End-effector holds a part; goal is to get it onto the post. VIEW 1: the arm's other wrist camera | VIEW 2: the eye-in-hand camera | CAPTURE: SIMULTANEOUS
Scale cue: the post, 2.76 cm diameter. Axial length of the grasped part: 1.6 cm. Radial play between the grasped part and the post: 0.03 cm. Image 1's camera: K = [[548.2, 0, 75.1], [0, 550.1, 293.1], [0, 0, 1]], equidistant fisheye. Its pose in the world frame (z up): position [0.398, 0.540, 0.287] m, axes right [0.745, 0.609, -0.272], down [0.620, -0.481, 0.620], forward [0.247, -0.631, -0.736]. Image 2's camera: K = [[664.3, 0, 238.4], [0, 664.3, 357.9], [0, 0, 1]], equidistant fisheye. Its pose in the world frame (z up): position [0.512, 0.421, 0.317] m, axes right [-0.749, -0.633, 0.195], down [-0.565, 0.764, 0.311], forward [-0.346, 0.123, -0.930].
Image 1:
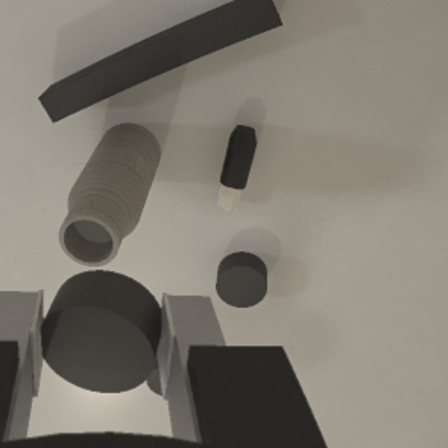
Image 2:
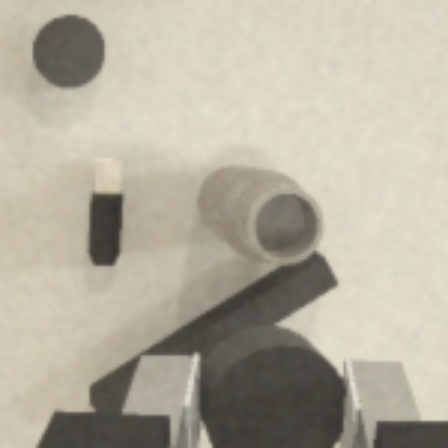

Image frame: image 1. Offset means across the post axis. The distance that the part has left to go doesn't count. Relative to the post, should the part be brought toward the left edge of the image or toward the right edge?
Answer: It should be brought toward the left edge.
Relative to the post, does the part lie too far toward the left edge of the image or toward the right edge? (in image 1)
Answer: It lies too far toward the right edge.
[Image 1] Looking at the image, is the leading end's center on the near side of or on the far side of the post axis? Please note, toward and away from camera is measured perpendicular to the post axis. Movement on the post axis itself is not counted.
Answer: near side
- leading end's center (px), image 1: [108, 315]
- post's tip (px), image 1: [88, 241]
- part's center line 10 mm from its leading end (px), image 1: [100, 338]
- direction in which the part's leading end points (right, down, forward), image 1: [0.27, -0.61, 0.74]
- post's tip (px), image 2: [286, 226]
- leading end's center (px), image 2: [262, 389]
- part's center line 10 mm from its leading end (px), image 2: [272, 405]
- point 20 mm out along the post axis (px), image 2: [303, 234]
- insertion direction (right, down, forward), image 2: [-0.19, -0.31, 0.93]
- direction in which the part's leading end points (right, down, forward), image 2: [-0.19, -0.32, 0.93]
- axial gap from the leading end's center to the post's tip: 75.8 mm
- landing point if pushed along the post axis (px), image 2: [212, 312]
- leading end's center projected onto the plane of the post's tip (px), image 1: [151, 190]
